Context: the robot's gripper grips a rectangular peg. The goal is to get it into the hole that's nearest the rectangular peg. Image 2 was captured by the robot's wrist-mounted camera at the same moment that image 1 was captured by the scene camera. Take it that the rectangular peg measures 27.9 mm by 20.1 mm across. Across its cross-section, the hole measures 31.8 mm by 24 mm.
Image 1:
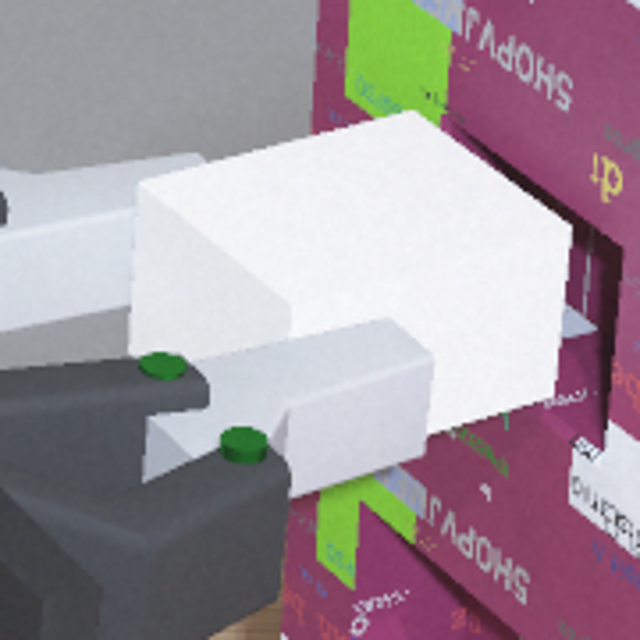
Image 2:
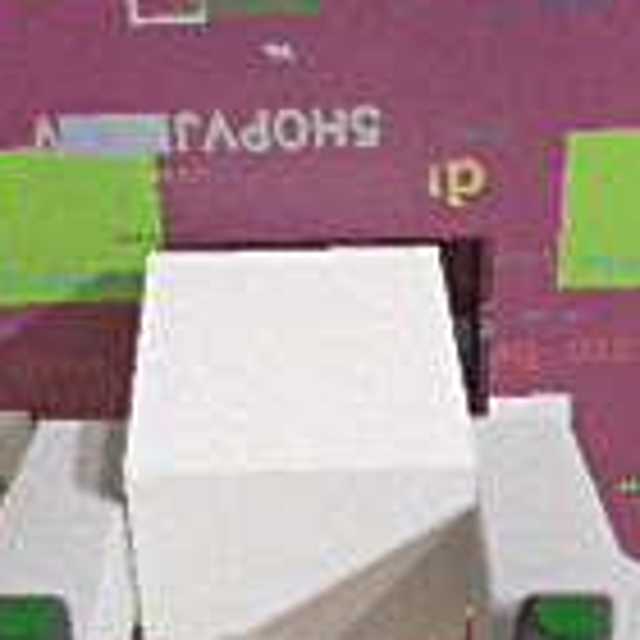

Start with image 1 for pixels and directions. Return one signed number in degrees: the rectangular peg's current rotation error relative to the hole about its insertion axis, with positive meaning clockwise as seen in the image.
2

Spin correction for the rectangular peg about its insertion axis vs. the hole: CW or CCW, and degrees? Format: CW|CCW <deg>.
CCW 2

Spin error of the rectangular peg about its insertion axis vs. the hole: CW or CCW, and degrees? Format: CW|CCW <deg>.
CW 2

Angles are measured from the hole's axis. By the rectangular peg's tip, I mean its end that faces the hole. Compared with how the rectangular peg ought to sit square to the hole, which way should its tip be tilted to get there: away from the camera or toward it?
Toward it

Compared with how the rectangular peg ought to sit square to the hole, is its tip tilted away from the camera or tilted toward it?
Away from the camera

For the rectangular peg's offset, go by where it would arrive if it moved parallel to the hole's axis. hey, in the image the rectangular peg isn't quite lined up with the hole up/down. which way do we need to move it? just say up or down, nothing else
down
